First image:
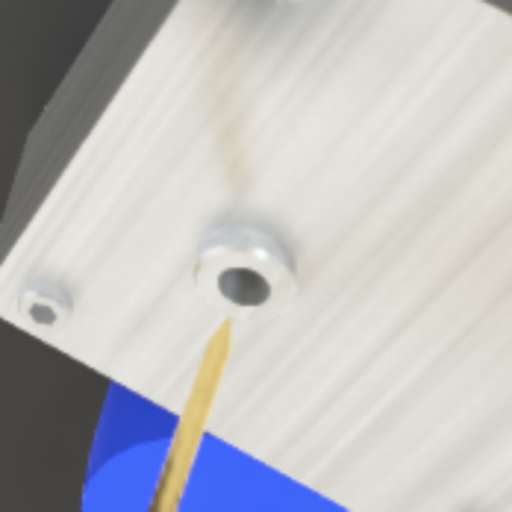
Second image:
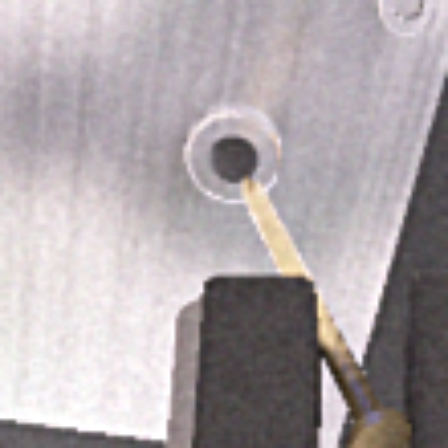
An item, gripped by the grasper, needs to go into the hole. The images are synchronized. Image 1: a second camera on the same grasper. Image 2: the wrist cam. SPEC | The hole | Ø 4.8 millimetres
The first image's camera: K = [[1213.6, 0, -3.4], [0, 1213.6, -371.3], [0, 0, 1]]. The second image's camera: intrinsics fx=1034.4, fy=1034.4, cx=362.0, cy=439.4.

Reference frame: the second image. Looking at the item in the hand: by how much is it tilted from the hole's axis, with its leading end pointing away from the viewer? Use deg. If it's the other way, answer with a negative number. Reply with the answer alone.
1
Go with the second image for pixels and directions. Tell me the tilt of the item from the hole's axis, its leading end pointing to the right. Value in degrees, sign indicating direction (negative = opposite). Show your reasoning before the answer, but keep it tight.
Leading end at (245, 178)
30 mm back along its center line: (330, 341)
If it were straight, that would be at (246, 354)
The difference has a component of 83.2 px to the right
At about 14.22 px/mm, that's 83.2 / 14.22 = 5.9 mm
Its rear end leans asin(5.9 / 30) = 11° that way, so its leading end points to the left
So: -11
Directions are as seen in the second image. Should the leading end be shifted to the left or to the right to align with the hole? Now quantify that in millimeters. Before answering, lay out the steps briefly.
Leading end at (245, 178), hole at (233, 159)
Gap along the axis ≈ 3.8 mm
Pushed straight in, it lands at (245, 162)
Its miss has a component of 11.7 px to the right
Scale that way ≈ 10.52 px/mm
Offset = 11.7 / 10.52 = 1.1 mm
So: left, 1.1 mm
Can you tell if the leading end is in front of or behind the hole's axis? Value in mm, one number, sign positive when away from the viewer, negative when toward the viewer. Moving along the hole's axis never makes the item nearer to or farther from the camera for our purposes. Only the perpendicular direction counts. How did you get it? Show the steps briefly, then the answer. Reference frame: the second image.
The second image: leading end at (245, 178), hole at (233, 159)
The first image: leading end at (229, 318), hole at (243, 286)
Let g be the gap along the axis, d the offset away from the second image's camera, and s the offset to the right in the second image
s ≈ 1.1 mm
In the second image it looks 1.7 mm out along the axis: 0.38 g + 0.92 d - 0.01 s = 1.7
In the first image it looks 2.6 mm out along the axis: 0.77 g - 0.62 d - 0.16 s = 2.6
Solving: g = 3.8 mm, d = 0.3 mm
So: 0.3
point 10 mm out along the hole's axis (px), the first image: (234, 391)
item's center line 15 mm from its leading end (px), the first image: (174, 475)
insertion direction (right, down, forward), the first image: [0.26, -0.38, 0.89]
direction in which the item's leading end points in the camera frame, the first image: [0.44, -0.33, 0.84]
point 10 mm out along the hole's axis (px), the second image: (233, 204)
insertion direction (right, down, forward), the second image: [-0.09, -0.61, 0.79]
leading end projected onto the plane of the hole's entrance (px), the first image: (232, 280)
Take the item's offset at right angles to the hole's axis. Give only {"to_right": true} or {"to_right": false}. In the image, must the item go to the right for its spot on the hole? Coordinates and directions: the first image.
{"to_right": true}
